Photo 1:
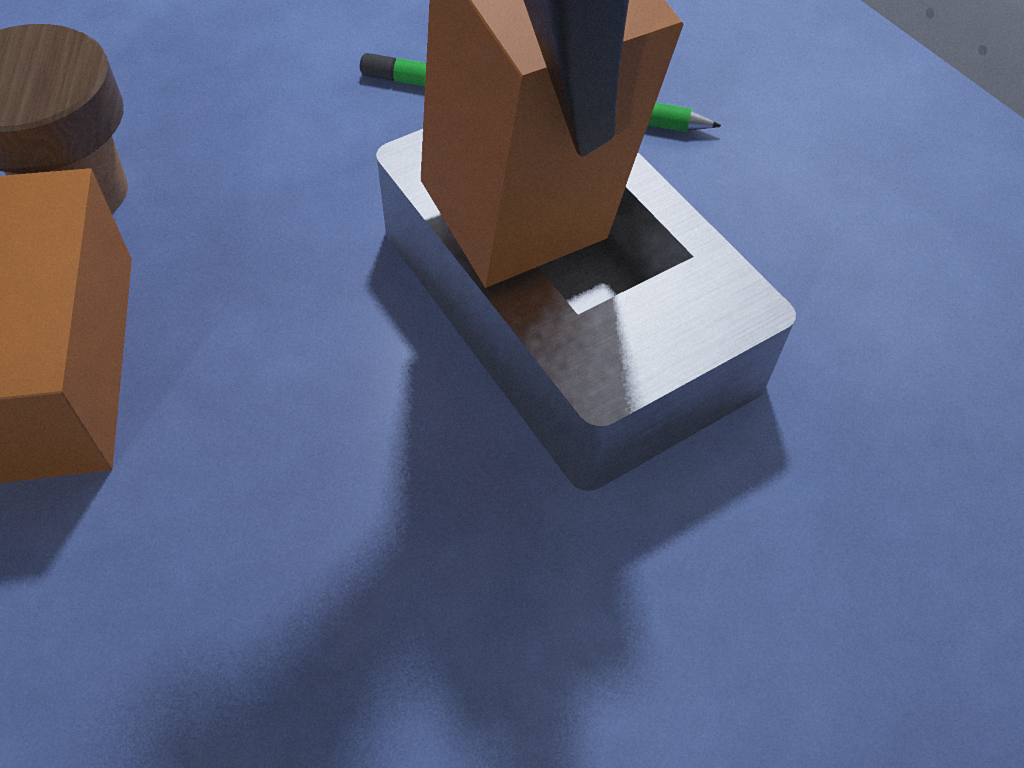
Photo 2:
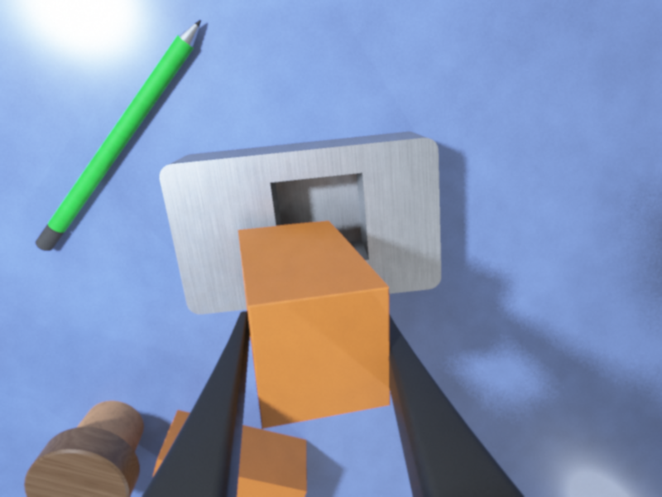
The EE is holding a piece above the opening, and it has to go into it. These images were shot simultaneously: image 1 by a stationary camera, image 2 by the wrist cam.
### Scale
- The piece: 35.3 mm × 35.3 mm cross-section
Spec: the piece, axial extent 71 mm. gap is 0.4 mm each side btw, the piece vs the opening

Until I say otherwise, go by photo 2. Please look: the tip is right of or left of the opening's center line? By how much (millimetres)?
13.2 mm left
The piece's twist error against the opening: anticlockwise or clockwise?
The twist error is clockwise.
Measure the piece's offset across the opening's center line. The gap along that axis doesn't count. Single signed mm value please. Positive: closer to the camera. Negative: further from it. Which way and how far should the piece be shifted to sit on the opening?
17.3
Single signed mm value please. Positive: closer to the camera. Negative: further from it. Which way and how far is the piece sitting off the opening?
-17.3
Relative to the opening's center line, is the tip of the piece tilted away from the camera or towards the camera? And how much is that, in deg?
1° away
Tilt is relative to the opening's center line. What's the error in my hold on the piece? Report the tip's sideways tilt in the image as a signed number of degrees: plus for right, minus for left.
-10°
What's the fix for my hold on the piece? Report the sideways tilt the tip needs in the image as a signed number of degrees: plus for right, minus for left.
10°
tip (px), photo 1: (513, 209)
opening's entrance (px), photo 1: (595, 239)
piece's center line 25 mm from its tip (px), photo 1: (526, 145)
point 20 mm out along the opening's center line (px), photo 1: (603, 181)
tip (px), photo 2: (287, 267)
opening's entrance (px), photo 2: (321, 222)
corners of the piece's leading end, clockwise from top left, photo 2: (237, 229), (328, 220), (332, 302), (247, 314)
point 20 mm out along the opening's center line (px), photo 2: (322, 237)
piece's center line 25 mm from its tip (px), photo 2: (297, 291)
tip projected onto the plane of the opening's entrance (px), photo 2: (287, 263)
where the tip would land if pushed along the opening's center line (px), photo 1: (512, 224)
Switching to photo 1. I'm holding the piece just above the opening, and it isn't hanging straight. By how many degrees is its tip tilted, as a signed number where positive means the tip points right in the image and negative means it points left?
-6°
